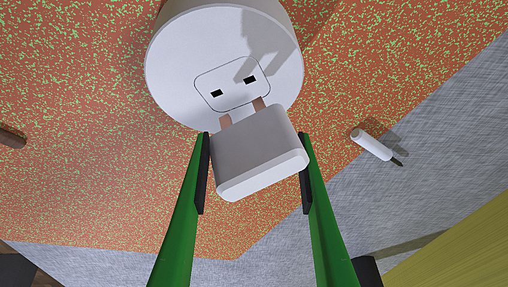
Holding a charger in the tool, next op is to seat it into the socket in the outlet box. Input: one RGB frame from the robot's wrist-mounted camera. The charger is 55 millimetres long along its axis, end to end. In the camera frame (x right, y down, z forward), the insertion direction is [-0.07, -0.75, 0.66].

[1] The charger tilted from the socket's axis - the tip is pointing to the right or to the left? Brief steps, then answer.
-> Tip at (240, 108)
50 mm back along its center line: (261, 172)
If it were straight, that would be at (245, 179)
The difference has a component of 16.6 px to the right
At about 2.1 px/mm, that's 16.6 / 2.1 = 7.9 mm
Its back end leans asin(7.9 / 50) = 9° that way, so its tip points to the left
So: Left
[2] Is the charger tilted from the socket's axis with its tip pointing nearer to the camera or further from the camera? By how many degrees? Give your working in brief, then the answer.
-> If it were straight, the charger would be seen about 43° from end-on
It's seen about 39° from end-on
Its back end leans 43 - 39 = 4° nearer to the camera, so its tip points further from the camera
So: Further, 4 deg
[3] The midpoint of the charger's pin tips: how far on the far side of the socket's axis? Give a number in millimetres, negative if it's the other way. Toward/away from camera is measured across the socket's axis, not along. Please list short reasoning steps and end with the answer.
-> Tip at (240, 108), socket at (232, 86)
Gap along the axis ≈ 11.0 mm
Pushed straight in, it lands at (240, 96)
Its miss has a component of 10.2 px further from the camera
Scale that way ≈ 1.28 px/mm
Offset = 10.2 / 1.28 = 8.0 mm
So: 8.0
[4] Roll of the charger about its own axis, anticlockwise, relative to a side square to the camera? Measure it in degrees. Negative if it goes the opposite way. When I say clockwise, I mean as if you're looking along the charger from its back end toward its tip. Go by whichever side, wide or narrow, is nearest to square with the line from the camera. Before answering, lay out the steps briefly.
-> Across its tip, its midline runs from (220, 119) to (262, 97)
Square to the camera, that would run from (218, 116) to (263, 101)
So it's rolled about 12° anticlockwise
So: 12
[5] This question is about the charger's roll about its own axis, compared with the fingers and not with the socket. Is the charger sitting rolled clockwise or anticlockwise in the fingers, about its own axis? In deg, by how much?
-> Anticlockwise, 25 deg
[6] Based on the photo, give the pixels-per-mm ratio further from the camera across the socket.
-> 1.3
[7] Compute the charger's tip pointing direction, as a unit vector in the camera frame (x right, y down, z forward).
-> [-0.23, -0.67, 0.71]
